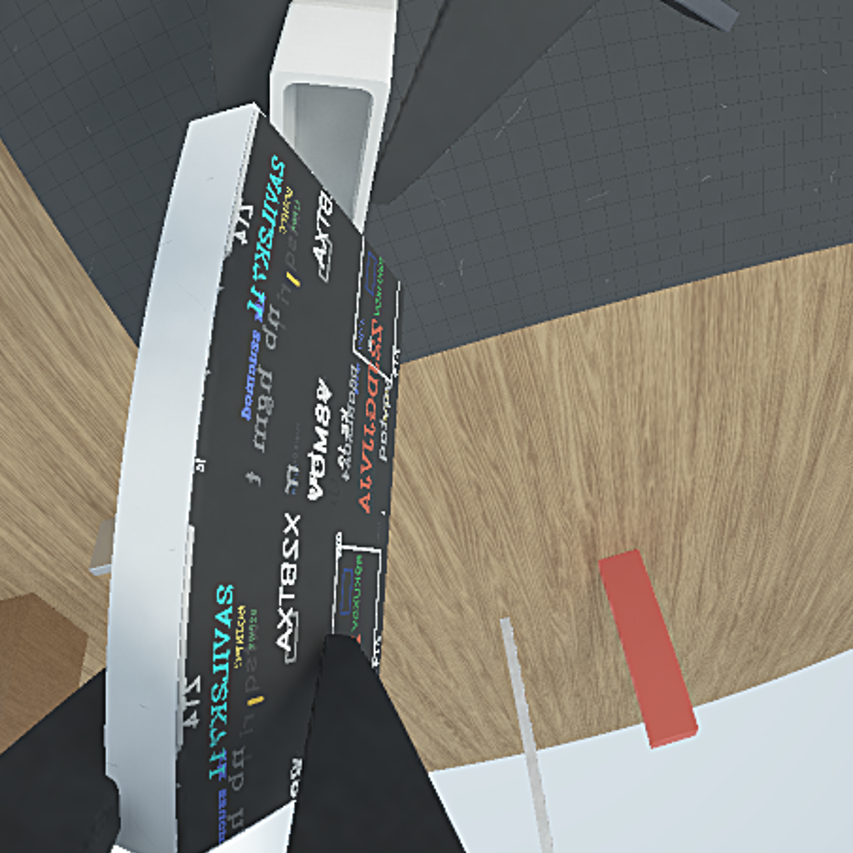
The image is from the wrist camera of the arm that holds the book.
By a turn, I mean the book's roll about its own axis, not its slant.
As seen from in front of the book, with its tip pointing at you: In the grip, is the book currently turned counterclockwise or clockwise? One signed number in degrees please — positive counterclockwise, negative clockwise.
-20
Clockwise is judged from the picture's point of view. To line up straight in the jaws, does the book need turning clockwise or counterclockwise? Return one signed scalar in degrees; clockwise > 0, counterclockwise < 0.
20
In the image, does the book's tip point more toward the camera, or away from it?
Away
